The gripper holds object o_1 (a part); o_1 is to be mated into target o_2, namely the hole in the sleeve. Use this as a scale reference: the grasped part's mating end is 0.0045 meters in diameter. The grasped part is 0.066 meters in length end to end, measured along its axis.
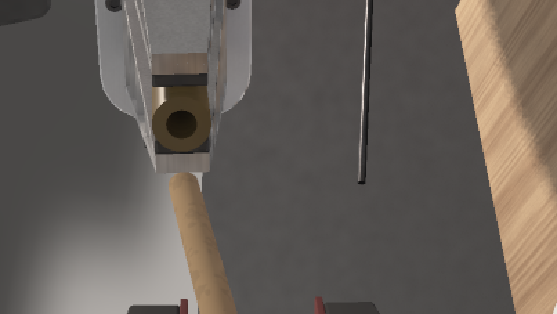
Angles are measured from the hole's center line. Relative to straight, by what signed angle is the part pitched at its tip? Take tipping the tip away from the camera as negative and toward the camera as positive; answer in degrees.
+7°

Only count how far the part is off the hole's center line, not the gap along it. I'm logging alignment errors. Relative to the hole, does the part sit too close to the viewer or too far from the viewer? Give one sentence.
It sits too far from the viewer.

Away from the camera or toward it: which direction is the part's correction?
Toward the camera.

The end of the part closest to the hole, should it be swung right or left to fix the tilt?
It should be swung right.

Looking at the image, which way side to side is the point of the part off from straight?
Left
